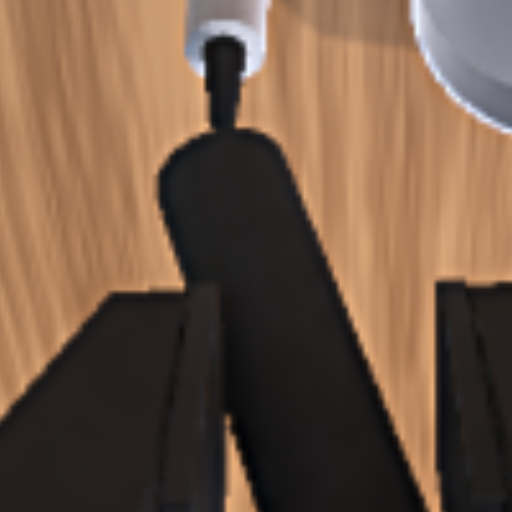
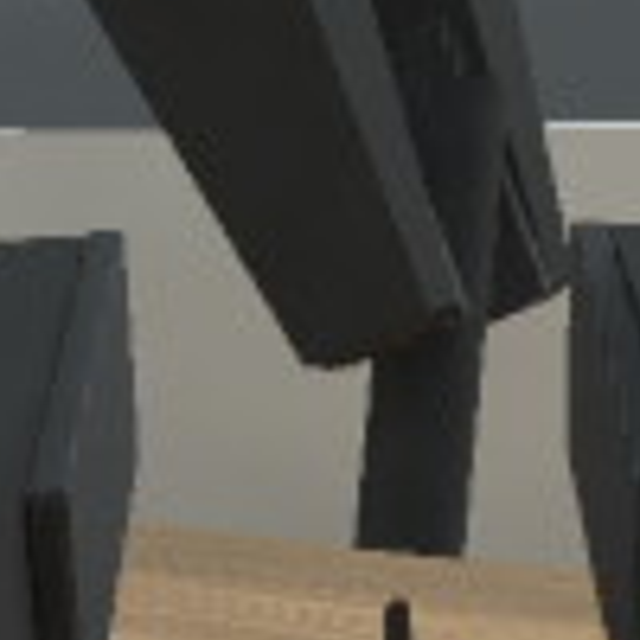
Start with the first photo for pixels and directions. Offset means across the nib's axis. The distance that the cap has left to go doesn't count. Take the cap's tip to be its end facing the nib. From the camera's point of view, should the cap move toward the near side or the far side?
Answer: Toward the near side.
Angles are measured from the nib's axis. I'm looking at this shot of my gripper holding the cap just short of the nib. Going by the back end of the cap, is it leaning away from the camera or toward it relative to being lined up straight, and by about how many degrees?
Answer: Toward the camera, 2°
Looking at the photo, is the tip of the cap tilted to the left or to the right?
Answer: To the left.
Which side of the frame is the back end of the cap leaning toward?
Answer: Right
